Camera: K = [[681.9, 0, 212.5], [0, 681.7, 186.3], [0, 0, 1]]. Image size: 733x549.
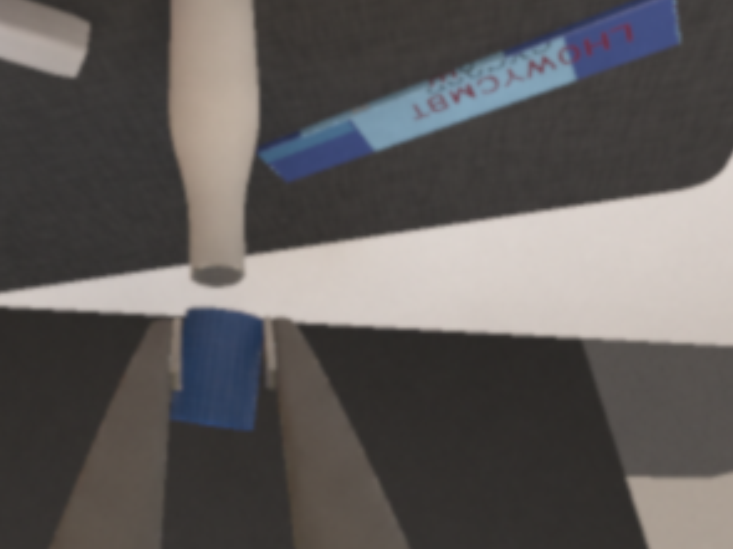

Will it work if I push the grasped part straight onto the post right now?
Not yet. Tilt the grasped part's tail end 9 degrees to the right and 12 degrees toward the viewer, pivoting on its leading end. Move the grasped part 1.4 mm to the left. Then push it straight on.
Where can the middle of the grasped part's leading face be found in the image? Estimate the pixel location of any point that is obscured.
[225, 315]
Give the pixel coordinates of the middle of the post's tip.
[217, 276]
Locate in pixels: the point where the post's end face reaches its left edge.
[189, 277]
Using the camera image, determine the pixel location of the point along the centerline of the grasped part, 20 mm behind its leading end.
[212, 414]
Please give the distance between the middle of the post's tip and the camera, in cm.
15.0 cm
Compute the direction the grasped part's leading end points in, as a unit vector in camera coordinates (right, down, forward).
[0.14, -0.93, 0.35]
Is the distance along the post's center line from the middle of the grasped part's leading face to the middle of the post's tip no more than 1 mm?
no
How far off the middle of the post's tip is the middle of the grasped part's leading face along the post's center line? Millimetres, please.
9.1 mm
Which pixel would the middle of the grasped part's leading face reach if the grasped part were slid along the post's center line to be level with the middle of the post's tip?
[224, 276]
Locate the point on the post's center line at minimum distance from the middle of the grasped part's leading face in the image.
[218, 315]
